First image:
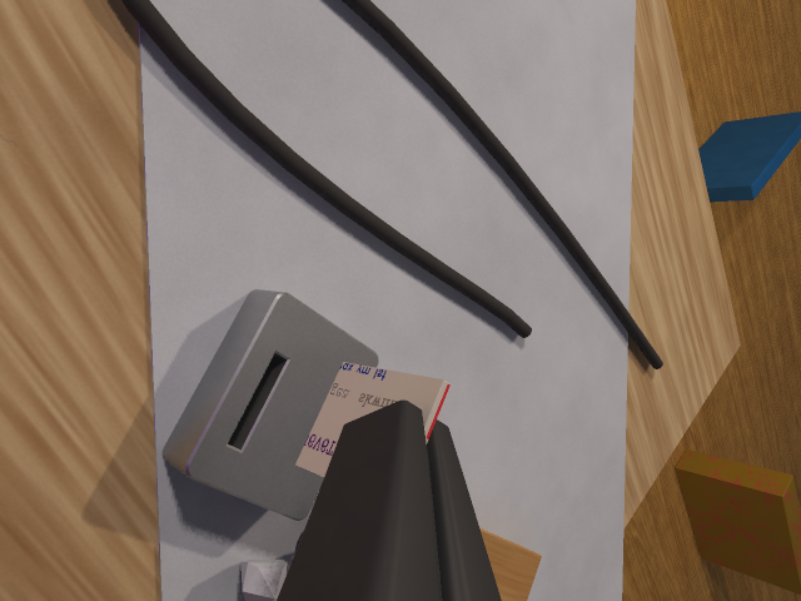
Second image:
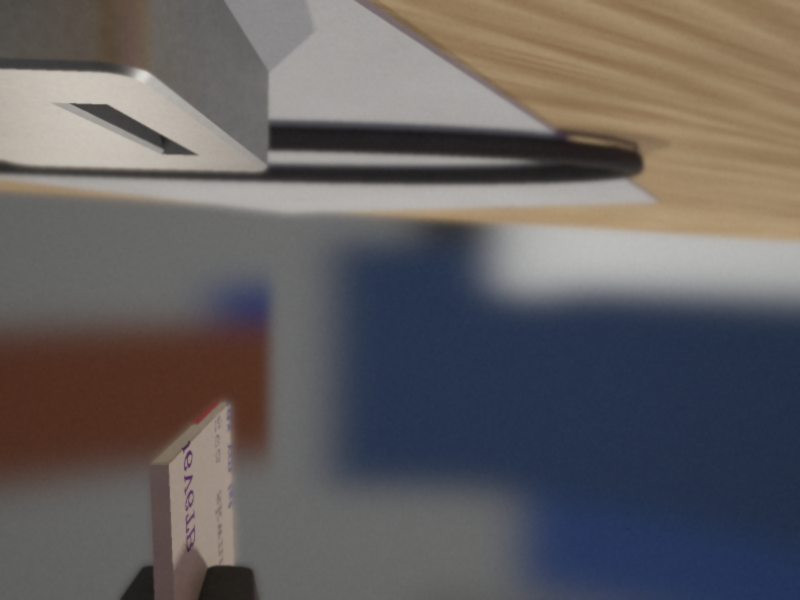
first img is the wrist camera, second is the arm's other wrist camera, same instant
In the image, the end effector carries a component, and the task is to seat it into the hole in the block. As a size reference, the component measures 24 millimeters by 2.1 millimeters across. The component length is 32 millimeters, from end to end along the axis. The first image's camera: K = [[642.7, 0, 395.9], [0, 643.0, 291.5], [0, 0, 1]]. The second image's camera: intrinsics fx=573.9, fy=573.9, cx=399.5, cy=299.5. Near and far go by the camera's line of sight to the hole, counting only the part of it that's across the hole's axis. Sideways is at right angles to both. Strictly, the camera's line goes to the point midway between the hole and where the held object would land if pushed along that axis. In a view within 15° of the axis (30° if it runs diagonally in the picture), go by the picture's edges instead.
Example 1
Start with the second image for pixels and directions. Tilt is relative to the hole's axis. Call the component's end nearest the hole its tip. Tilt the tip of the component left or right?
Right
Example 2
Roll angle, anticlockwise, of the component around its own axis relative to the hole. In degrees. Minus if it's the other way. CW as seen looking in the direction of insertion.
0
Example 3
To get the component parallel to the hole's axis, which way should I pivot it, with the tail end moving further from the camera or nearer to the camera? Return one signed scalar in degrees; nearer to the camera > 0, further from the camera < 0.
1
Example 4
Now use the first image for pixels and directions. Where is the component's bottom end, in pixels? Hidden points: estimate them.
[322, 413]
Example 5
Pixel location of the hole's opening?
[259, 401]
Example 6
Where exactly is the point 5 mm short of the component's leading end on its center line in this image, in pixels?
[336, 417]
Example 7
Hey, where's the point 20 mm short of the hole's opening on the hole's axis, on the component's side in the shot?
[300, 416]
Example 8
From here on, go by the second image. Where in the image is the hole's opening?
[139, 134]
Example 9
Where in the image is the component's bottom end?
[196, 426]
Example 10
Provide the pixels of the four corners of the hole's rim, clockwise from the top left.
[58, 104], [104, 105], [194, 154], [164, 154]
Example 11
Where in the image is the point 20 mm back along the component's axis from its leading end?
[201, 576]
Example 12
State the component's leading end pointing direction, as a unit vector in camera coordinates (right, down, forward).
[0.00, -1.00, -0.10]
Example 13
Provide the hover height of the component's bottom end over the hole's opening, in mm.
35.9 mm
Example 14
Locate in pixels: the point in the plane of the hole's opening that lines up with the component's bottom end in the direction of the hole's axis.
[196, 138]
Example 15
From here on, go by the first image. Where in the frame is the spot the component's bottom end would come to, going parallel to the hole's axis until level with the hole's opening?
[244, 385]
